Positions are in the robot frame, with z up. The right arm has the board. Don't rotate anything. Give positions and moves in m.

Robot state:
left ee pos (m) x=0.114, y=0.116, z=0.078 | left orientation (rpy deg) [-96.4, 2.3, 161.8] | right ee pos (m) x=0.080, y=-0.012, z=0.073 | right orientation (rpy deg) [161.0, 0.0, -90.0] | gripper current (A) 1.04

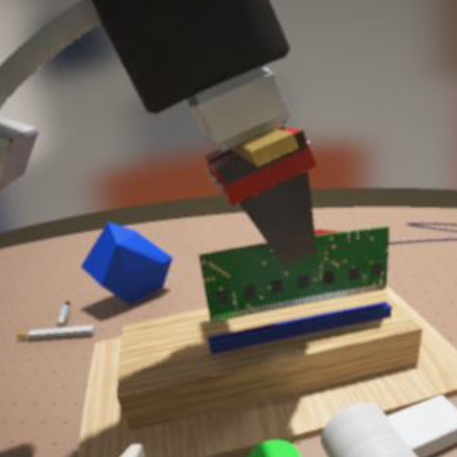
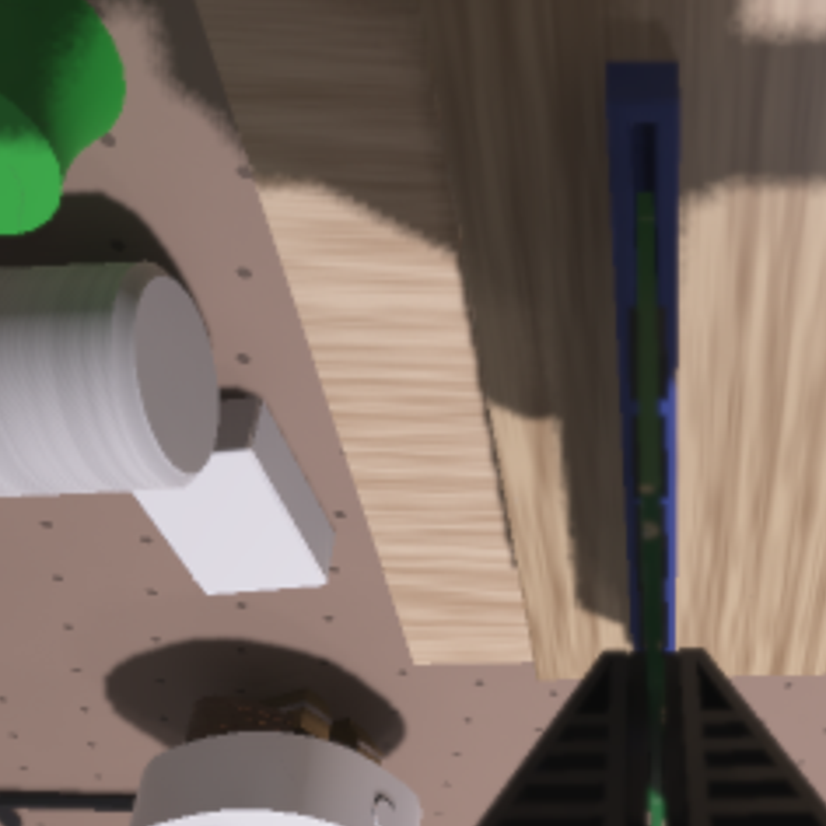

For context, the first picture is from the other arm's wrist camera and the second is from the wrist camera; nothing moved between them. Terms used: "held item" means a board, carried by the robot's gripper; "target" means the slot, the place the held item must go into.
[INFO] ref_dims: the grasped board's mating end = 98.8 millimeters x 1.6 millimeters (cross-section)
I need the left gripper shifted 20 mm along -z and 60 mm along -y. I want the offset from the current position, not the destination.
x=0.000, y=-0.060, z=-0.020
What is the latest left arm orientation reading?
[-96.4, 2.3, 161.8]
